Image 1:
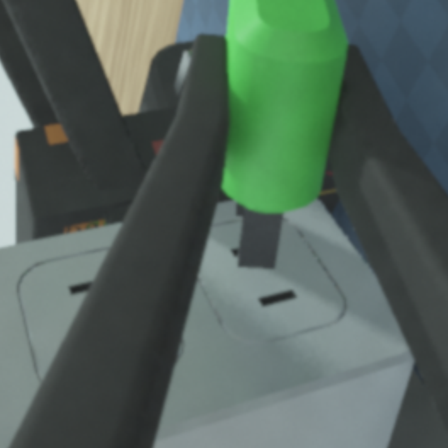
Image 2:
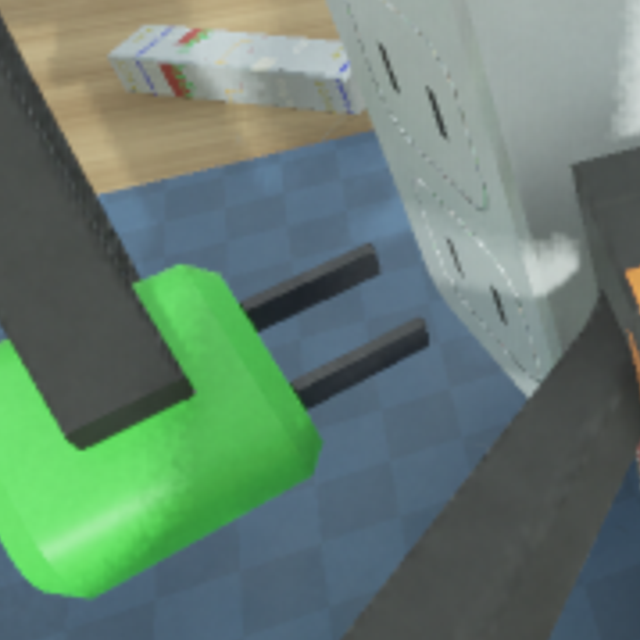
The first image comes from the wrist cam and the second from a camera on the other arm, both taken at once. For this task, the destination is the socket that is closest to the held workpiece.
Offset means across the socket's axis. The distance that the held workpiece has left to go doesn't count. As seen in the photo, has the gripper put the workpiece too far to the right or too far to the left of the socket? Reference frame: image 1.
It has put it too far to the left.

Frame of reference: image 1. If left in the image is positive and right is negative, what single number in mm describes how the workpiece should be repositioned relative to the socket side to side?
-2 mm

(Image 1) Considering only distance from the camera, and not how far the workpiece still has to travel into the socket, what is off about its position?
It is too close to the camera

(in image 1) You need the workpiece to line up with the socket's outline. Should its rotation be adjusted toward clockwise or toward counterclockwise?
It should be adjusted toward counterclockwise.
